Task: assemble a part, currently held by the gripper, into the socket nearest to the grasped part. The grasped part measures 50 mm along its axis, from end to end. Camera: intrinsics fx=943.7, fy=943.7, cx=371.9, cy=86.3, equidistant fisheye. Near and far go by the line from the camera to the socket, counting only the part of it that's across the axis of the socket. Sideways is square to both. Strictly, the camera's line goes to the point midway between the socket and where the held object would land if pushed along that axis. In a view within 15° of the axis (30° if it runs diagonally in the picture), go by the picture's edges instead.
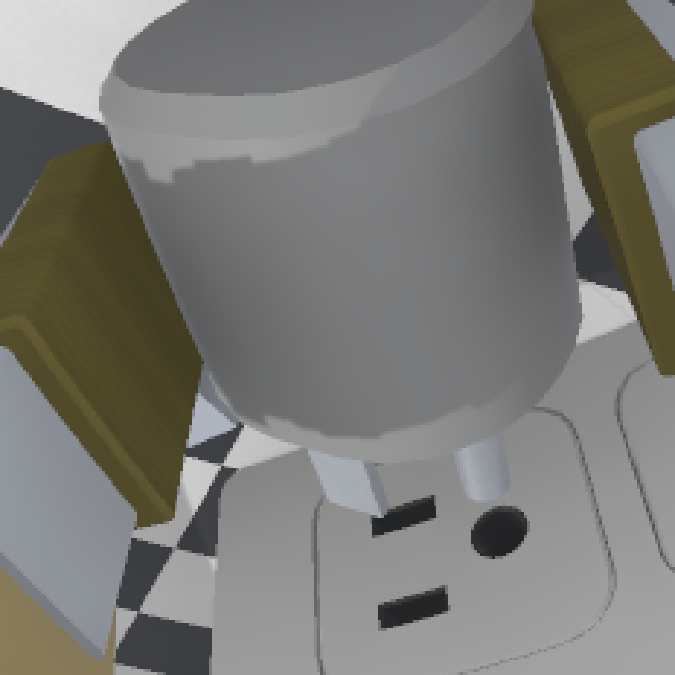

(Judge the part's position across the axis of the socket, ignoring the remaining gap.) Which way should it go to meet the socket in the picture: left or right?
Left
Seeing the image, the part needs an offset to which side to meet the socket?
The left
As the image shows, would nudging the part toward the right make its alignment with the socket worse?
Yes
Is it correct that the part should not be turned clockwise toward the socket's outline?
Yes
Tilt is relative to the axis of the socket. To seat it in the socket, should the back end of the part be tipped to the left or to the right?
left
